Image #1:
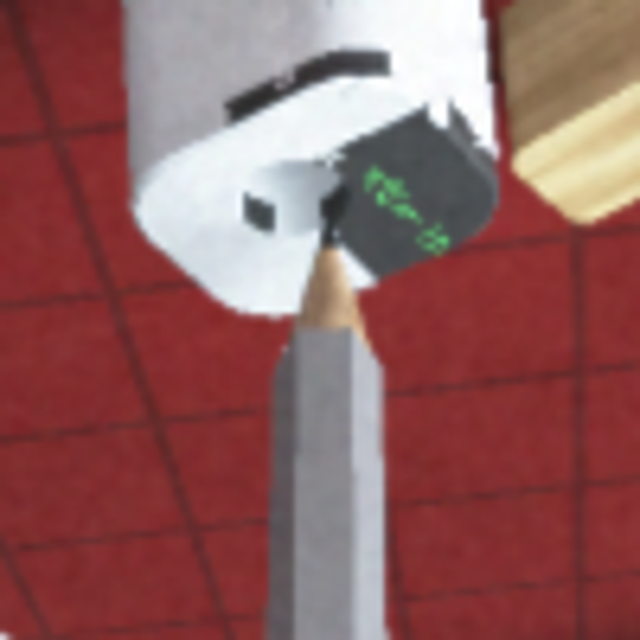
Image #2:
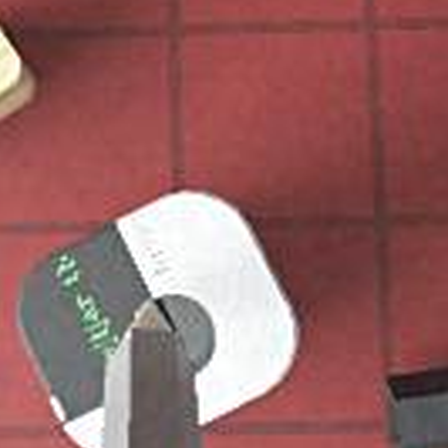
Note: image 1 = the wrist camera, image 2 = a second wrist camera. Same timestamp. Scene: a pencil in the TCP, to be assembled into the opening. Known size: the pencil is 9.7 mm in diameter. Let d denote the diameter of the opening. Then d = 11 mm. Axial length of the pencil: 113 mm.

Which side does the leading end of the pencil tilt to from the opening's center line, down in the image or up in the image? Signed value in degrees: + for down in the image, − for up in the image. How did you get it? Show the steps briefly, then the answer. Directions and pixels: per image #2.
Leading end at (149, 303)
30 mm back along its center line: (151, 397)
If it were straight, that would be at (141, 305)
The difference has a component of 92.7 px down in the image
At about 9.89 px/mm, that's 92.7 / 9.89 = 9.4 mm
Its rear end leans asin(9.4 / 30) = 18° that way, so its leading end points up in the image
Answer: -18
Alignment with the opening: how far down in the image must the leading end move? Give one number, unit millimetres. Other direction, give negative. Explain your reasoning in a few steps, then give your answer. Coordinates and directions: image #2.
Leading end at (149, 303), opening at (172, 337)
Gap along the axis ≈ 0.4 mm
Pushed straight in, it lands at (149, 303)
Its miss has a component of 34.5 px up in the image
Scale that way ≈ 8.14 px/mm
Offset = 34.5 / 8.14 = 4.2 mm
Answer: 4.2
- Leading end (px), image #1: (327, 227)
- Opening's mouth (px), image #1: (293, 199)
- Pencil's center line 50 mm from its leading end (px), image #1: (326, 590)
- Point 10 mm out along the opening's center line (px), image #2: (172, 340)
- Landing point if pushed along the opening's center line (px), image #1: (327, 224)
